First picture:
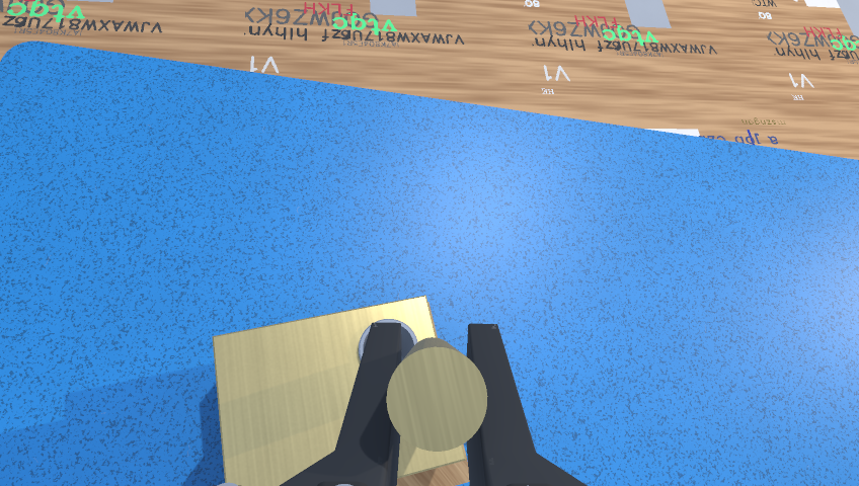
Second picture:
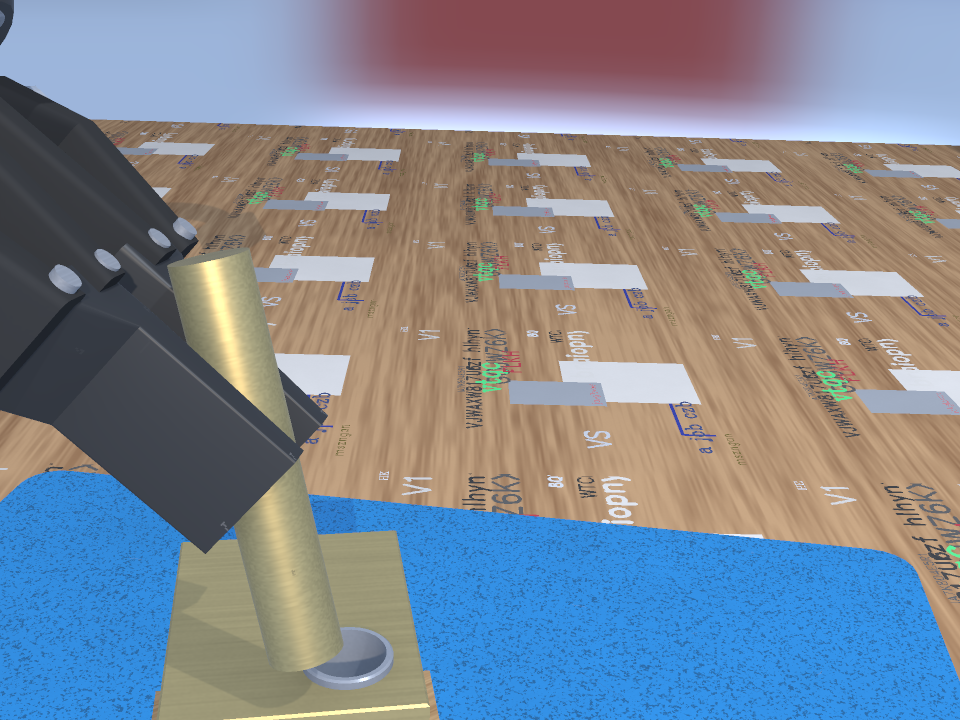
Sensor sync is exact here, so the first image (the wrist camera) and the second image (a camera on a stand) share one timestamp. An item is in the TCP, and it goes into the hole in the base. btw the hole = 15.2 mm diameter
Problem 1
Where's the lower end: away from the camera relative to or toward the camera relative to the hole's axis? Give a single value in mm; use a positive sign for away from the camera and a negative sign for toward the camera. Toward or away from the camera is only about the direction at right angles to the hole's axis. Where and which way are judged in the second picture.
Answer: -10.5
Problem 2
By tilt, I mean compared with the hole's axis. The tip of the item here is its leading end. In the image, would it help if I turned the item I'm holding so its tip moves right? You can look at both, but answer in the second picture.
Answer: No
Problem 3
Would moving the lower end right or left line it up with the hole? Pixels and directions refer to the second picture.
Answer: right
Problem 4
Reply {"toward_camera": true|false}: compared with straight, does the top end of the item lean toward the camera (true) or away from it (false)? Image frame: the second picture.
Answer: {"toward_camera": false}
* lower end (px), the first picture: (432, 362)
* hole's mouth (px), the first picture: (388, 347)
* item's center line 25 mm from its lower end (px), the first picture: (433, 369)
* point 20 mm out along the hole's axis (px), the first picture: (393, 332)
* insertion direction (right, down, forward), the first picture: [-0.14, 0.38, 0.91]
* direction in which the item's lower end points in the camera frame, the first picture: [-0.01, 0.16, 0.99]
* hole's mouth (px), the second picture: (347, 652)
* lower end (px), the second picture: (306, 651)
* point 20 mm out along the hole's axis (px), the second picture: (346, 564)
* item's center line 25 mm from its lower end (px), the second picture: (275, 525)
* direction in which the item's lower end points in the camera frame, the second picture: [0.19, 0.96, 0.23]
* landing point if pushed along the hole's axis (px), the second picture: (307, 689)
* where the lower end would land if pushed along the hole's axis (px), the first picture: (428, 367)
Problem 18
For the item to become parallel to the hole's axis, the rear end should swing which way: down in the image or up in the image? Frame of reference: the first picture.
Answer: up
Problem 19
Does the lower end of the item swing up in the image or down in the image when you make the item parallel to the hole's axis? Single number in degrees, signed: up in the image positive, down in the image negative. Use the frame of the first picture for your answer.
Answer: -13.2
